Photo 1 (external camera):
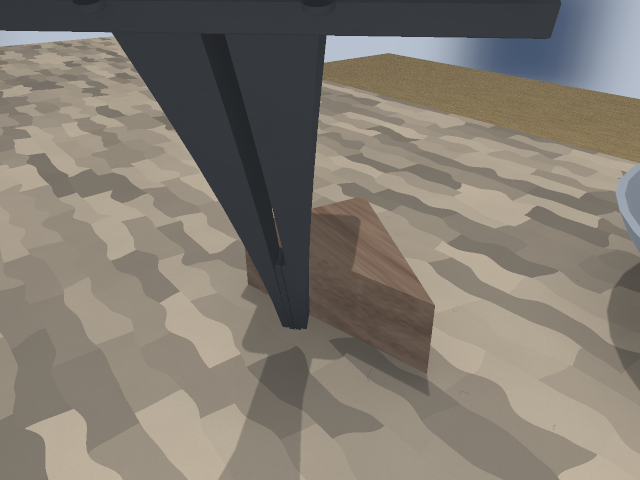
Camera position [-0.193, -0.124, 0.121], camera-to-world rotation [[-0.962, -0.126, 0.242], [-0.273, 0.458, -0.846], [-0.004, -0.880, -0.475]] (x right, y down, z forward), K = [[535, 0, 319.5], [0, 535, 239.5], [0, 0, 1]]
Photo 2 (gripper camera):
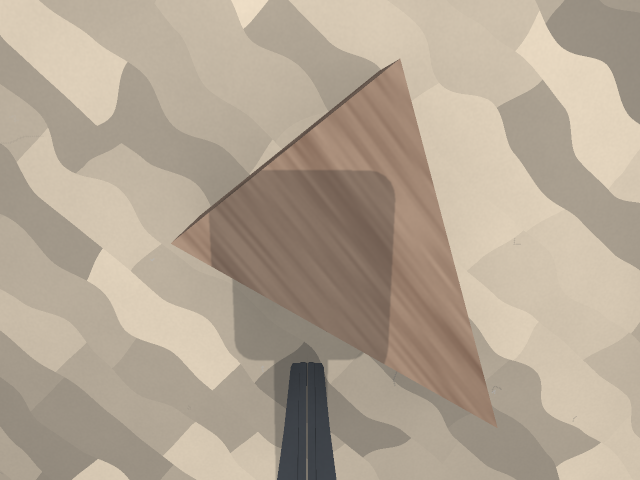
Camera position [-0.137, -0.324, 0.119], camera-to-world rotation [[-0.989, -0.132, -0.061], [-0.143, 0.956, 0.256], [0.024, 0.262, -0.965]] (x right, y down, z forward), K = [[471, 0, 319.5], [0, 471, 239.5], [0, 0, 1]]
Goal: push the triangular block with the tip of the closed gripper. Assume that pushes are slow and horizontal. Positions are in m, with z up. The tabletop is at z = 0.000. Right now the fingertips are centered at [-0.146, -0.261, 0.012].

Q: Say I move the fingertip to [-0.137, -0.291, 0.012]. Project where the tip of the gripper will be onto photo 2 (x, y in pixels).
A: [288, 250]

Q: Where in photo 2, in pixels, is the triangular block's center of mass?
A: [355, 239]

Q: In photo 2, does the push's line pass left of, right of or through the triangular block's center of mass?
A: Left of it

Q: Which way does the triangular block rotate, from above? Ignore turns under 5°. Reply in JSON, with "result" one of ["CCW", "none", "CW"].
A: {"result": "CW"}
